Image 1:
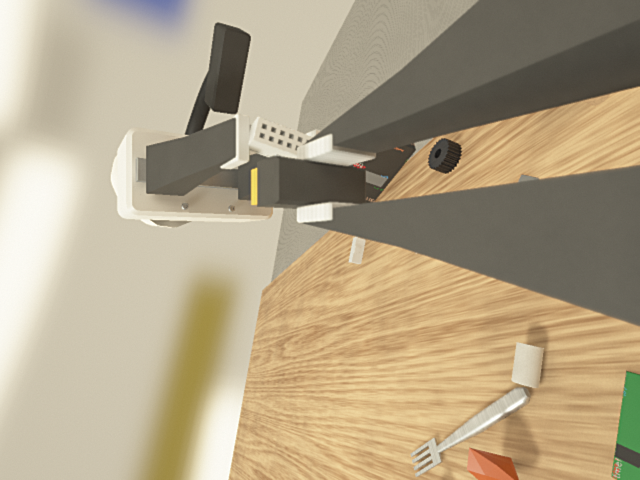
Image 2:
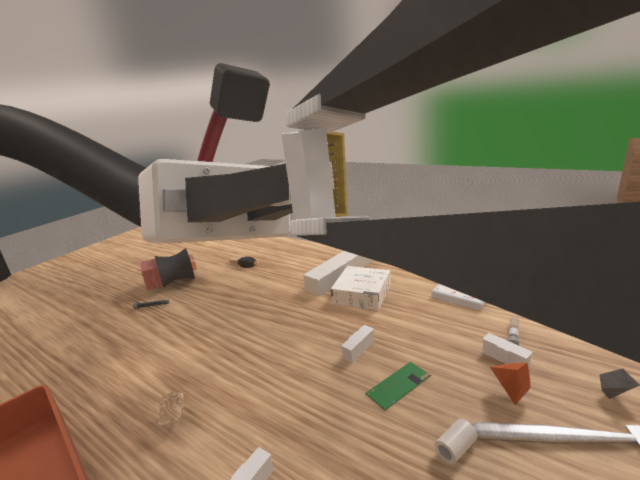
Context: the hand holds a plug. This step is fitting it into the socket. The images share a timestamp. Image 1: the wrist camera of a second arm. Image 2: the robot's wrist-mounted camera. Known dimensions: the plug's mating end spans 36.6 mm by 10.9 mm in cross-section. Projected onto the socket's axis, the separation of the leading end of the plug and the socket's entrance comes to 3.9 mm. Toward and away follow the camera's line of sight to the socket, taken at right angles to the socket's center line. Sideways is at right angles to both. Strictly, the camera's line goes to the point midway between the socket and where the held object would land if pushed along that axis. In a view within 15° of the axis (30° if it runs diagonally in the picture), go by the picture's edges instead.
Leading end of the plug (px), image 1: [294, 142]
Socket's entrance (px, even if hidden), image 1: [294, 191]
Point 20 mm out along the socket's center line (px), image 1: [272, 195]
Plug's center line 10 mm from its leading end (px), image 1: [287, 147]
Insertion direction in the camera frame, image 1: [0.57, 0.00, -0.82]
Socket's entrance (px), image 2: [334, 174]
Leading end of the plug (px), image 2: [298, 176]
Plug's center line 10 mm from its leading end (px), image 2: [311, 178]
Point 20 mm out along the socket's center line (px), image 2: [362, 167]
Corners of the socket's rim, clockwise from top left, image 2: [322, 132], [342, 135], [345, 213], [326, 213]
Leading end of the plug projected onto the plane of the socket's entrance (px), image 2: [293, 177]
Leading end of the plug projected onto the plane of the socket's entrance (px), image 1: [299, 140]
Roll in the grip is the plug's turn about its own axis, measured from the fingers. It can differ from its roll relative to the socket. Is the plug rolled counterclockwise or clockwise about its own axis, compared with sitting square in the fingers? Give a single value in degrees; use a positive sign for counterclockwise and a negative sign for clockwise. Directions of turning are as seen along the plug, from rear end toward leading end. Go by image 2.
13
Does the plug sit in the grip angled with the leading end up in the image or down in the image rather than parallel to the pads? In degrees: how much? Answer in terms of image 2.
11 deg up
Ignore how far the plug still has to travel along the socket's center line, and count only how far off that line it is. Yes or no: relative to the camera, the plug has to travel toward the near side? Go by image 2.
No
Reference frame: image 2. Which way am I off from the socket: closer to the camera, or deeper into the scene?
Closer to the camera.
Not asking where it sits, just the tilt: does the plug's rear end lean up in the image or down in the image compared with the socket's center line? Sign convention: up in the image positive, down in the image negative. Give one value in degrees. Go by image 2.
-11
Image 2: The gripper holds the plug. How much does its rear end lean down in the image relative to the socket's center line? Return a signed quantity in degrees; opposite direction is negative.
11
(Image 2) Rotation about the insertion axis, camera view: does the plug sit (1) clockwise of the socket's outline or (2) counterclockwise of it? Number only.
2
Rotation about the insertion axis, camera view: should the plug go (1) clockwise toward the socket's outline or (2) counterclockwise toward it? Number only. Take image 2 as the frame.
1
